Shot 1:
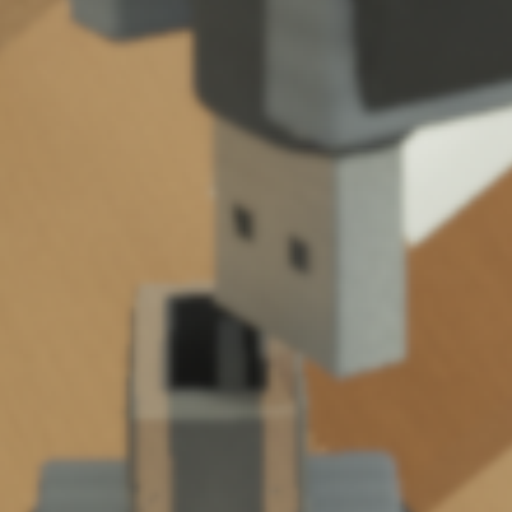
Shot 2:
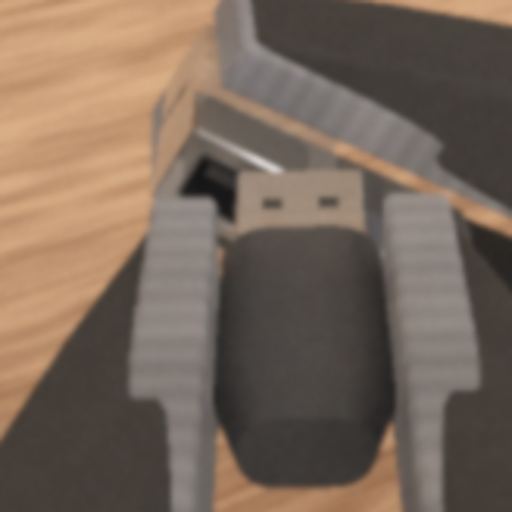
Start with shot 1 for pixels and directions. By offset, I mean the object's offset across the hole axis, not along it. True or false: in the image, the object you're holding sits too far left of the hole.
False

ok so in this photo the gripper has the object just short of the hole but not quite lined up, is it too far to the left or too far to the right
too far to the right

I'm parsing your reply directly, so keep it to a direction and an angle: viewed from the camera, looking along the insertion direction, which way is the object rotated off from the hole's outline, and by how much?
counterclockwise 31°

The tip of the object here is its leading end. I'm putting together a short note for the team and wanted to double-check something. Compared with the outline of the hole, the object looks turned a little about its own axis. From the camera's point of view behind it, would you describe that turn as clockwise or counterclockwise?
Counterclockwise

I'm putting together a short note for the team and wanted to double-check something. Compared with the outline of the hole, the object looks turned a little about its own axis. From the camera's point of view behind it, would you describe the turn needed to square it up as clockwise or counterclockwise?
Clockwise

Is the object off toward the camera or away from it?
toward

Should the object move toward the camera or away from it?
away
